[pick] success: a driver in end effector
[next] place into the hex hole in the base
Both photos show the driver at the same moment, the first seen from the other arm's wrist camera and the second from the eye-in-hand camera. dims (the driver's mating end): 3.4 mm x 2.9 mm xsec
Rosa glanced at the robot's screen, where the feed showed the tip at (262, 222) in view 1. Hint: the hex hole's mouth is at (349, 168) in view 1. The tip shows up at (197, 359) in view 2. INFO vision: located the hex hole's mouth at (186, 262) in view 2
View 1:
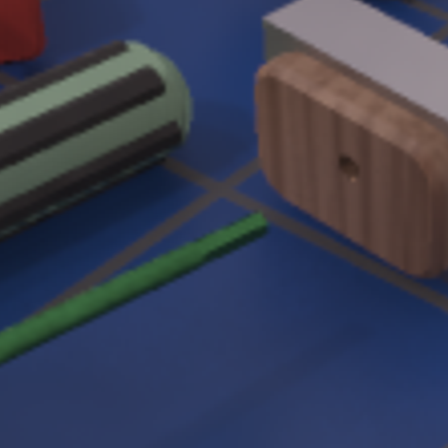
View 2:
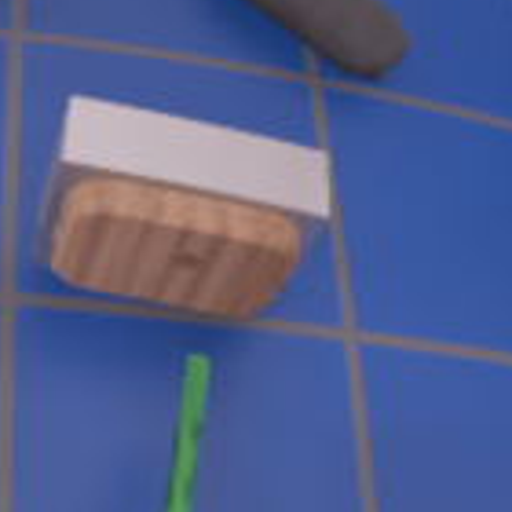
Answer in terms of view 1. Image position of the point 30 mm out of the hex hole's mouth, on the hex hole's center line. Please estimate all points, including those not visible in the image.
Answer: (174, 276)

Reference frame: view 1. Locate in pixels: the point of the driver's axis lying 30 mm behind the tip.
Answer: (52, 323)

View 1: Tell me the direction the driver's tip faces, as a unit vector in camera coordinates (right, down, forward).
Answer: [0.69, -0.41, 0.60]

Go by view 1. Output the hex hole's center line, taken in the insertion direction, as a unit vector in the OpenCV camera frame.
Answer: [0.63, -0.48, 0.61]

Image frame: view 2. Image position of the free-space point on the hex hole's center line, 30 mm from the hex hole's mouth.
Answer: (176, 446)

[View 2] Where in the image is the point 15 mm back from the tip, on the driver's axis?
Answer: (184, 454)

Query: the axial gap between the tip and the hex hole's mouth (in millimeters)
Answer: 17.2 mm

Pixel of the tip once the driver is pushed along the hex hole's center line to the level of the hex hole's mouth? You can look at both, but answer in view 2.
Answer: (202, 257)

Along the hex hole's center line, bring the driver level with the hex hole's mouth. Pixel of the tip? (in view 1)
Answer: (359, 163)

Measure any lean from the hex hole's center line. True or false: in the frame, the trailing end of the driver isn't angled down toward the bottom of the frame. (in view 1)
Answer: True

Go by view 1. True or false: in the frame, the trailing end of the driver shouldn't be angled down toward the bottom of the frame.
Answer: False

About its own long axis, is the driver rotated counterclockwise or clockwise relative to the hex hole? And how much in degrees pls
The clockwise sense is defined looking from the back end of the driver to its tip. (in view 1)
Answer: Can't tell exactly from this view: somewhere between 15 degrees clockwise and 27 degrees counterclockwise. I'd look again from closer, or from another side.

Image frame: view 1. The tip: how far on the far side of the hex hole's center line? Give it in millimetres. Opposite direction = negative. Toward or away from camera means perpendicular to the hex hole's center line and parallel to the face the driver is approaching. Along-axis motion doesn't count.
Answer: -2.6

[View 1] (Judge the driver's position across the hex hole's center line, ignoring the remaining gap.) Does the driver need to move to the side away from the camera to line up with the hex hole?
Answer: Yes

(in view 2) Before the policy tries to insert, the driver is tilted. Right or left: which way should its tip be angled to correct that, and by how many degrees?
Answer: Left, 4 degrees

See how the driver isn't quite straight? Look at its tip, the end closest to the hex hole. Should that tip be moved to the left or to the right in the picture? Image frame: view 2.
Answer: Left
